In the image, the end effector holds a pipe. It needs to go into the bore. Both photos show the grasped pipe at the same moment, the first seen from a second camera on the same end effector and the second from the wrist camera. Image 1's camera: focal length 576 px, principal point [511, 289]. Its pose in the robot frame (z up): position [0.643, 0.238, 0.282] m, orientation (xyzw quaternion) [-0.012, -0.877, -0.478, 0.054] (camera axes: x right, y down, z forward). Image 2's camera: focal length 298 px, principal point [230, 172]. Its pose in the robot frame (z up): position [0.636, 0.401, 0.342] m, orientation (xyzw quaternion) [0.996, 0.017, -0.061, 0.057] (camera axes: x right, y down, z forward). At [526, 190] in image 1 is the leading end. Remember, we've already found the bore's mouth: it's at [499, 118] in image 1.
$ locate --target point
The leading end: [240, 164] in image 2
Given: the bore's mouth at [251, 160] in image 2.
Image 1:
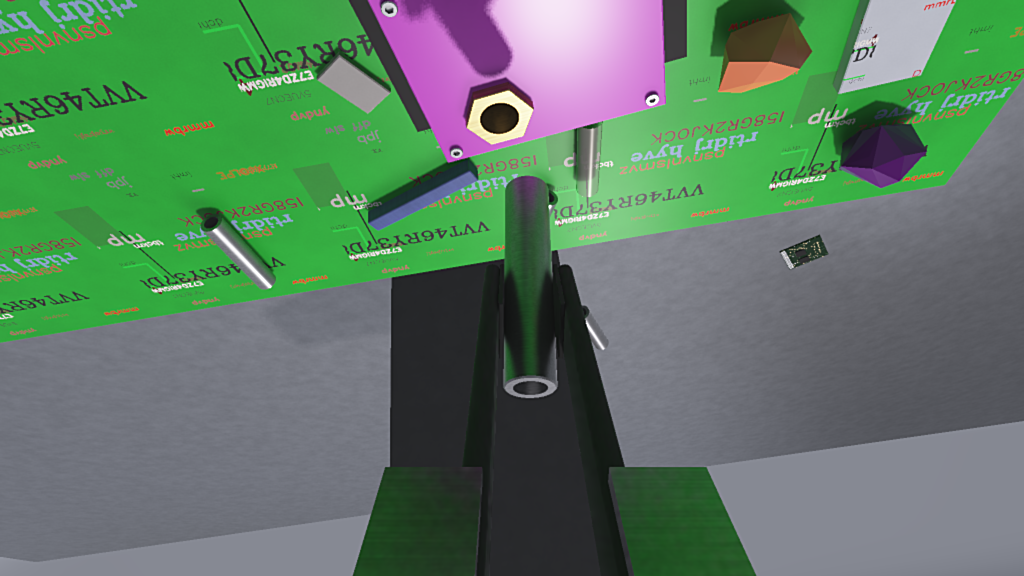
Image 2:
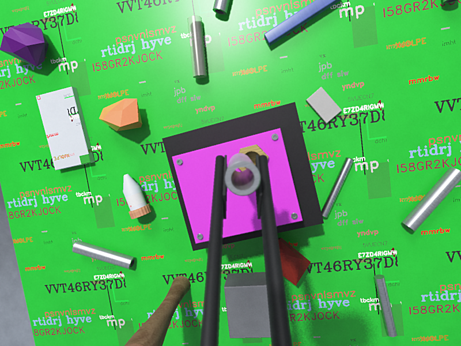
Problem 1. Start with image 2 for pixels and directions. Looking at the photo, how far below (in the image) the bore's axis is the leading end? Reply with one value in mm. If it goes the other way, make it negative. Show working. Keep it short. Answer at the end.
Leading end at [240, 164], bore at [251, 160]
Gap along the axis ≈ 36.5 mm
Pushed straight in, it lands at [244, 160]
Its miss has a component of 0.3 px toward the top of the picture
Scale that way ≈ 1.29 px/mm
Offset = 0.3 / 1.29 = 0.2 mm
So: -0.2
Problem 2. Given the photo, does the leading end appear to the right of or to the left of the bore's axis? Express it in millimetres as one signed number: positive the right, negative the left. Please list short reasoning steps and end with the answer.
Leading end at [240, 164], bore at [251, 160]
Gap along the axis ≈ 36.5 mm
Pushed straight in, it lands at [244, 160]
Its miss has a component of 7.5 px to the left
Scale that way ≈ 1.29 px/mm
Offset = 7.5 / 1.29 = 5.8 mm
So: -5.8
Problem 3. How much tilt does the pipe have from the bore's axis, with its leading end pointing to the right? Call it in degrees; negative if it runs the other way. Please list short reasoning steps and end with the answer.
Leading end at [240, 164]
50 mm back along its center line: [241, 172]
If it were straight, that would be at [230, 172]
The difference has a component of 10.7 px to the right
At about 2.04 px/mm, that's 10.7 / 2.04 = 5.2 mm
Its rear end leans asin(5.2 / 50) = 6° that way, so its leading end points to the left
So: -6
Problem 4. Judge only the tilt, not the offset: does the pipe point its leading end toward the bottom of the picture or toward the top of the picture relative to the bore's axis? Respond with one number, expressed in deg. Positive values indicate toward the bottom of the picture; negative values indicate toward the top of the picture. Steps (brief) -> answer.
Leading end at [240, 164]
50 mm back along its center line: [241, 172]
If it were straight, that would be at [230, 172]
The difference has a component of 0.1 px toward the top of the picture
At about 2.04 px/mm, that's 0.1 / 2.04 = 0.0 mm
Its rear end leans asin(0.0 / 50) = 0° that way
So: 0
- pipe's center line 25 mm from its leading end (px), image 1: [527, 249]
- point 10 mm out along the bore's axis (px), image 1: [502, 137]
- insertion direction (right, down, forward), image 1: [-0.11, -0.84, 0.54]
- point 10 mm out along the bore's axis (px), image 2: [251, 161]
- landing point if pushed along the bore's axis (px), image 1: [515, 118]
